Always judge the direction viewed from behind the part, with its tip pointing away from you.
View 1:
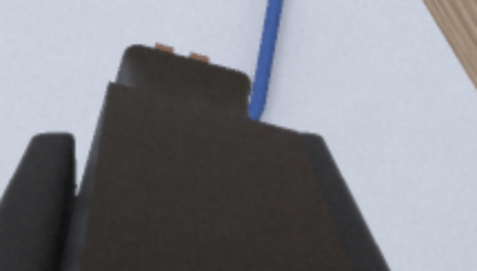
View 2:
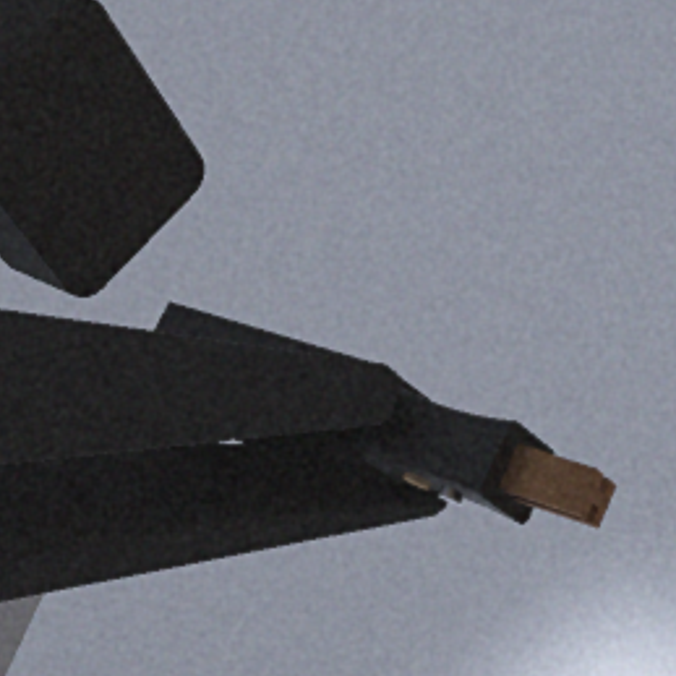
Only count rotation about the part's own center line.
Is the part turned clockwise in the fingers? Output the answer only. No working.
yes

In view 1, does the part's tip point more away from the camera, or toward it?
away

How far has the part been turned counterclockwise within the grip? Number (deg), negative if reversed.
-15
